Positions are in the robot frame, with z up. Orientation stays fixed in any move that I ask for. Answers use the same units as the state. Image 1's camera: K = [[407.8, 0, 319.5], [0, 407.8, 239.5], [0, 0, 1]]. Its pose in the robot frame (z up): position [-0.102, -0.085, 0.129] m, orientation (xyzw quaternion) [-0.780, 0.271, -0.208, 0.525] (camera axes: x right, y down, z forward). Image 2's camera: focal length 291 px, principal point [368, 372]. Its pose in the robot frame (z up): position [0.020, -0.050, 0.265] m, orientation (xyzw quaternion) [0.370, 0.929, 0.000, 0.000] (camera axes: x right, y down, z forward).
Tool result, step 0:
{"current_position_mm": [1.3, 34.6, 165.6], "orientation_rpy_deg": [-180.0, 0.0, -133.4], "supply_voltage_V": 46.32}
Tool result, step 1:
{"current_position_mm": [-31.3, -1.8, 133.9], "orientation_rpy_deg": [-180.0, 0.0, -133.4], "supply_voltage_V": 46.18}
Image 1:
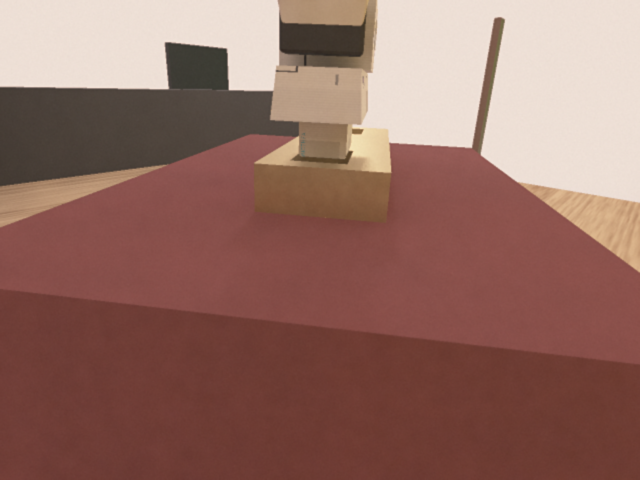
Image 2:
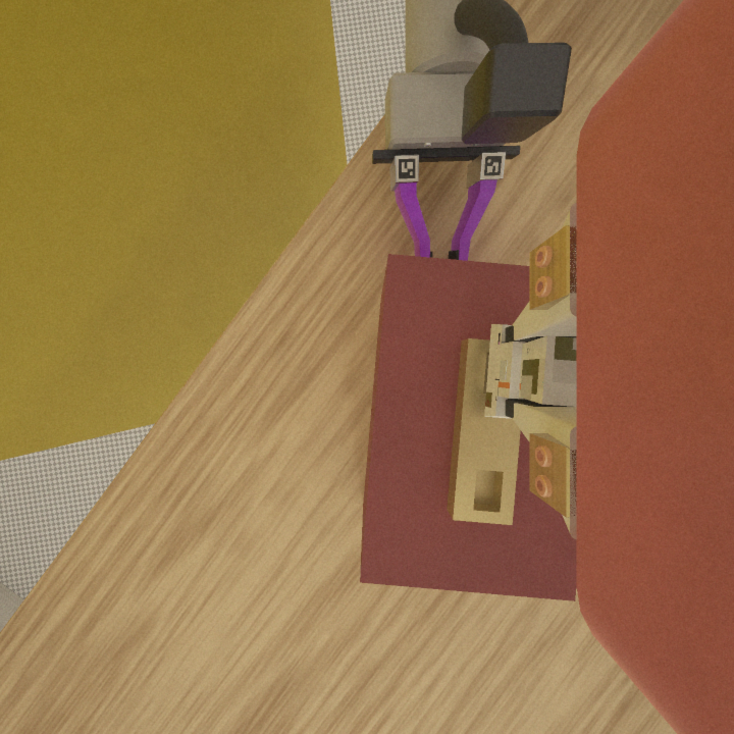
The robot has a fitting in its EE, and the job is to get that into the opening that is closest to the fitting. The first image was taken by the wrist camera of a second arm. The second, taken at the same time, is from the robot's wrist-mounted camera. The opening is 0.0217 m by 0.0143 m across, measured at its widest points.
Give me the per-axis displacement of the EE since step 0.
[-32.6, -36.4, -31.7]
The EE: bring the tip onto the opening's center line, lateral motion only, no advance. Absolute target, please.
[-31.0, -0.7, 133.9]
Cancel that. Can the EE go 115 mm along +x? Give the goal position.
[83.7, -1.8, 133.9]
